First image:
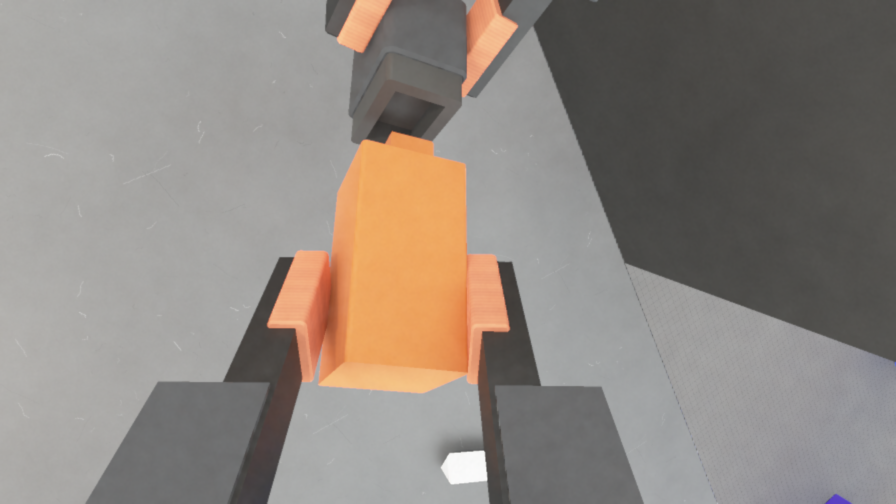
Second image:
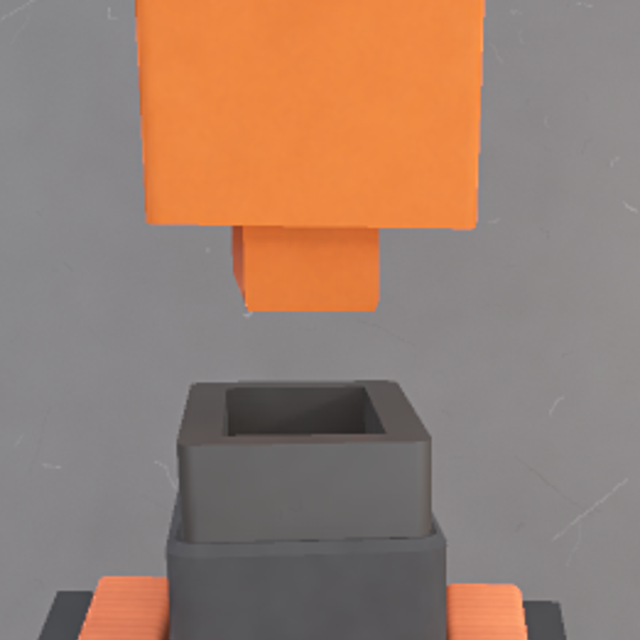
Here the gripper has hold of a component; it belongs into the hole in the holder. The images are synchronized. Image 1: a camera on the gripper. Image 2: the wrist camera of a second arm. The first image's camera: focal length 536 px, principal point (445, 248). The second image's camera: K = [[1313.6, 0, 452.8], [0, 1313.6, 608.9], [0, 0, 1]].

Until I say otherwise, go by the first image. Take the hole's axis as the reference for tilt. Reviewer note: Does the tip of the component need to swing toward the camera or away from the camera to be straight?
The tip needs to swing 2° toward the camera.

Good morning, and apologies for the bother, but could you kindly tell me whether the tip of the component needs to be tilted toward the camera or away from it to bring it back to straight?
Toward

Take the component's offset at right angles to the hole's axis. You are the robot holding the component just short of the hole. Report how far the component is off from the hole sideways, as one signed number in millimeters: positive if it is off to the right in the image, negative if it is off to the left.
-0.7 mm

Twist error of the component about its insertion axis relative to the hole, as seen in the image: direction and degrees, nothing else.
counterclockwise 3°

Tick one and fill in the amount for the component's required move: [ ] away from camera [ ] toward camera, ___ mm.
Toward camera, 0.8 mm

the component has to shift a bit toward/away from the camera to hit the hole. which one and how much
toward, 0.8 mm

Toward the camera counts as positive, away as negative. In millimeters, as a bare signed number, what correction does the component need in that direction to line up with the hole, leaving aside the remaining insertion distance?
0.8

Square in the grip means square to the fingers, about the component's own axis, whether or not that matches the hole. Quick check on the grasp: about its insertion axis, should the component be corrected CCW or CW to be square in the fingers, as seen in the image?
CCW

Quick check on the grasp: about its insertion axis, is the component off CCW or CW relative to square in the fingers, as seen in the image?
CW

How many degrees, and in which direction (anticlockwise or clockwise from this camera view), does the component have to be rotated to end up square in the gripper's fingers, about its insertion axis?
20°, anticlockwise
